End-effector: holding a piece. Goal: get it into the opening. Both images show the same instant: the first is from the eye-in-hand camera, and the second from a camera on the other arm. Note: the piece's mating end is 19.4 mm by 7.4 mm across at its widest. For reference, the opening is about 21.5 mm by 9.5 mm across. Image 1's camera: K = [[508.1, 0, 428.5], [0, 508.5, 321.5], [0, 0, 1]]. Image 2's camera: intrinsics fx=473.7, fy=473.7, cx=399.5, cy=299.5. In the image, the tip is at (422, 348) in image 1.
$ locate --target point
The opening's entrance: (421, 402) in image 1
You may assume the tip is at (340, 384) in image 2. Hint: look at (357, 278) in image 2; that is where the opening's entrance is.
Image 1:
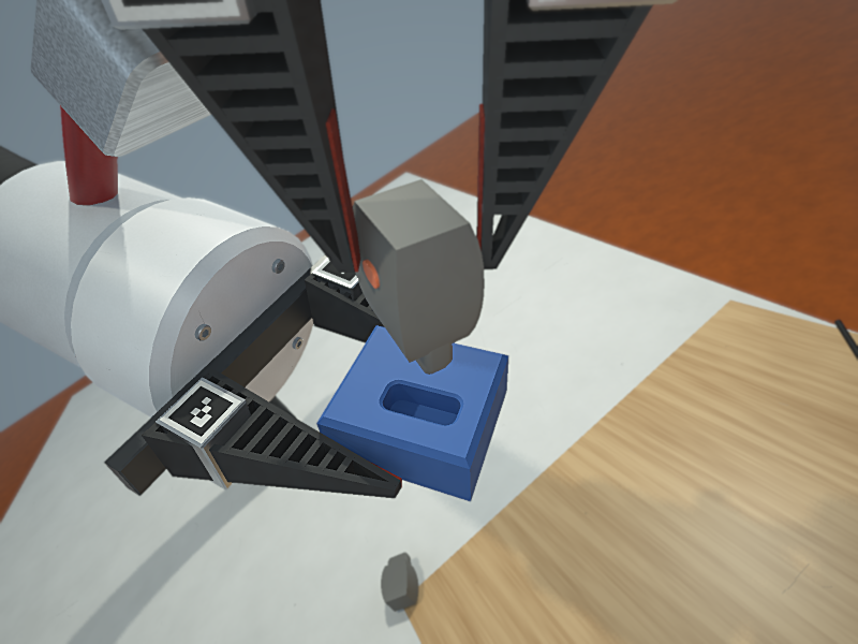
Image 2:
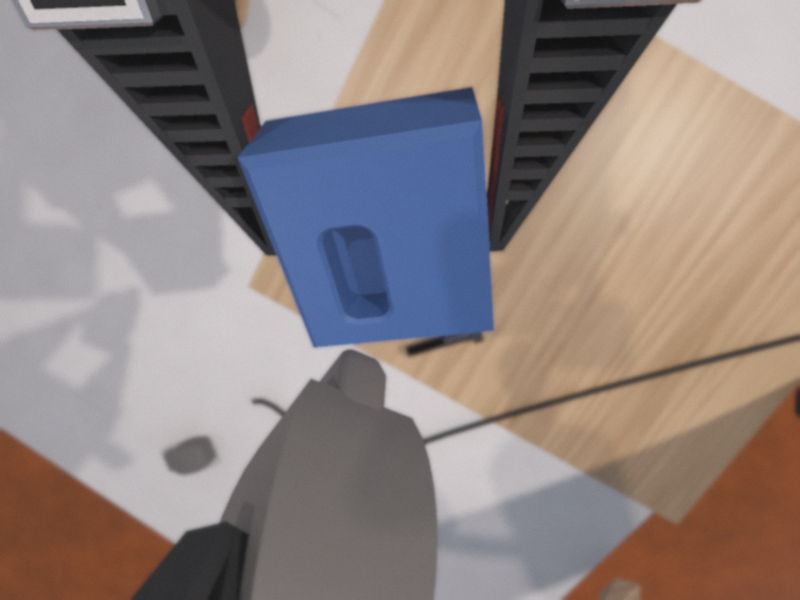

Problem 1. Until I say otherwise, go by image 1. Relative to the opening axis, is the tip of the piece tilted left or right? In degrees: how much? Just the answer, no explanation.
Left, 1°

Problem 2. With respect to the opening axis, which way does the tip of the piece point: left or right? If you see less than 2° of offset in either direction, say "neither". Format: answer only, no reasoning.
neither

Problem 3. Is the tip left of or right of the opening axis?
Right

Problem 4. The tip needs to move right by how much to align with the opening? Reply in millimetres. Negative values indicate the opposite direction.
-2.0

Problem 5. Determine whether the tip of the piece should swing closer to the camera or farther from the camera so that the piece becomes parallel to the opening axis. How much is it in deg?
Closer, 1°

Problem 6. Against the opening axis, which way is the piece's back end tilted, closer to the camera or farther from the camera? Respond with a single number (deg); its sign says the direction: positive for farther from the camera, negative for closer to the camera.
-1

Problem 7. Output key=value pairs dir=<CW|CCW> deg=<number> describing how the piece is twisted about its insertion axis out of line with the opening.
dir=CW deg=41

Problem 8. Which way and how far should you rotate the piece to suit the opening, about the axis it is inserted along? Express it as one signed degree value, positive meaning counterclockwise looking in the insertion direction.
+41°

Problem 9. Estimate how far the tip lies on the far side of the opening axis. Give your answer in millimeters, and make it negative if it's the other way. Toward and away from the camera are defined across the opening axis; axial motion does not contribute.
-1.8

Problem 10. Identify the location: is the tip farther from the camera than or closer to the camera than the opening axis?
Closer

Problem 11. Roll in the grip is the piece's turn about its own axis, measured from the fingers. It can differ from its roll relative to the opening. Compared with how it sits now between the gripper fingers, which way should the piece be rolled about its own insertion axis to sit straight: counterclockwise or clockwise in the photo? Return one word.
clockwise
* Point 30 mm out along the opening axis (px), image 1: (410, 326)
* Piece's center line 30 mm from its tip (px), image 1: (413, 248)
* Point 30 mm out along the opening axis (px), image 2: (334, 406)
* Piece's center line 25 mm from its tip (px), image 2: (312, 554)
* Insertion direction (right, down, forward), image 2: [0.04, -0.63, 0.77]
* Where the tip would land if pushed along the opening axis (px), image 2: (356, 289)
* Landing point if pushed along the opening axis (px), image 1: (428, 406)

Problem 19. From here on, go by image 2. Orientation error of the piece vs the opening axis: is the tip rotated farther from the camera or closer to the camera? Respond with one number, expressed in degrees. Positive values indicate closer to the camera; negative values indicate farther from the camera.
1
